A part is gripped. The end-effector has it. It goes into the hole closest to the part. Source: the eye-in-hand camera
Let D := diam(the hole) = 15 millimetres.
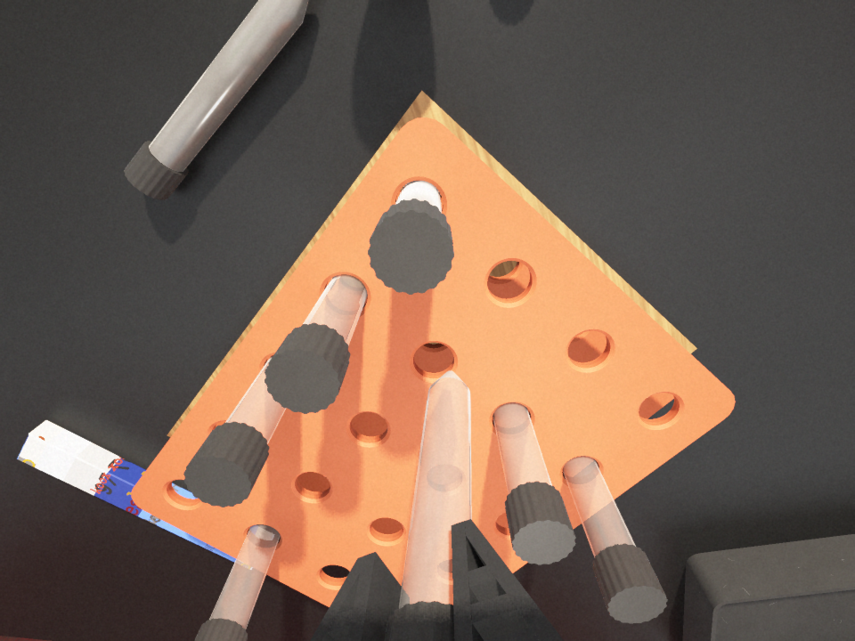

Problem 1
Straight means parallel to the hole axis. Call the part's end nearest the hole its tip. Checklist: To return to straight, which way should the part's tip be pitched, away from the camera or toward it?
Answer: The tip should be pitched 1.6° away from the camera.

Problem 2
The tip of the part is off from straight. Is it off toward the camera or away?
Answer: toward

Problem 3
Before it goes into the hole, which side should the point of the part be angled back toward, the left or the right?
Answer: It should be angled back toward the left.

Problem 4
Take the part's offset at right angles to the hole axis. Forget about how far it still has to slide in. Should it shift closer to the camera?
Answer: Yes

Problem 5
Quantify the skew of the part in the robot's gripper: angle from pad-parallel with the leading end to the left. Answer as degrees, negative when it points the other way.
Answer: -5.2

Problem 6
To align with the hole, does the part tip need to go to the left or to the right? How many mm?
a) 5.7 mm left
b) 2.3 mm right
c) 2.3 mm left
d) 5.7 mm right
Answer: a

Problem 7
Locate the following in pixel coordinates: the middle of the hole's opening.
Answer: (433,362)

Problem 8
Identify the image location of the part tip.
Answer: (450,374)

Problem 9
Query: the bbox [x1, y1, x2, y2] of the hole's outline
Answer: [412, 343, 454, 380]

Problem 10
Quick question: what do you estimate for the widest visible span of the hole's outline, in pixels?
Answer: 42 px

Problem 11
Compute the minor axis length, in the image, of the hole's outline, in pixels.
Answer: 36 px

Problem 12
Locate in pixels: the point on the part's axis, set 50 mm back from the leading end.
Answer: (443,484)

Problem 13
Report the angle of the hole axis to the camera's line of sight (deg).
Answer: 29.2°

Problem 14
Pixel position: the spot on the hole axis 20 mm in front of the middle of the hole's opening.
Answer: (433,393)

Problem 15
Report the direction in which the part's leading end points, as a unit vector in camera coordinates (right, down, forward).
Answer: [0.08, -0.44, 0.89]

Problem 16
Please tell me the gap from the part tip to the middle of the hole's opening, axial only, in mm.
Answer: 7.4 mm

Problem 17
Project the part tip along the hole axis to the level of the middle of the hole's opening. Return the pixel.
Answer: (449,364)
